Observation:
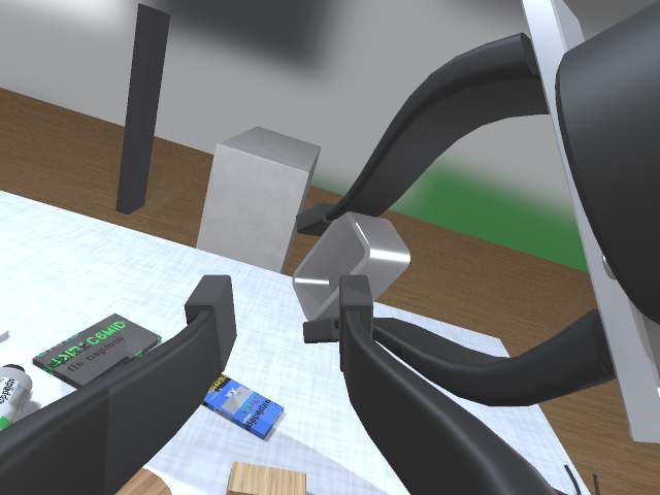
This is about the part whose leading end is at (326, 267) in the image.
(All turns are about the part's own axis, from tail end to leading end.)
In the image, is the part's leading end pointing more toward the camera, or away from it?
Toward
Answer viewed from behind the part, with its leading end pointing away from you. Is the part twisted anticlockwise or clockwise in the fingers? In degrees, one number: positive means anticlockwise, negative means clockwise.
-28
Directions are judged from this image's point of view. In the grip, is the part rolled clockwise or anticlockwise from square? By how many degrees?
Anticlockwise, 28 degrees
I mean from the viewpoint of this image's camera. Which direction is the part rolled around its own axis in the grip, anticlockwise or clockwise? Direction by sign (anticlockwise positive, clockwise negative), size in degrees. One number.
28
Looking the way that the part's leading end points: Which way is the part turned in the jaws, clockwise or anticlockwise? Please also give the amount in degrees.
Clockwise, 28 degrees
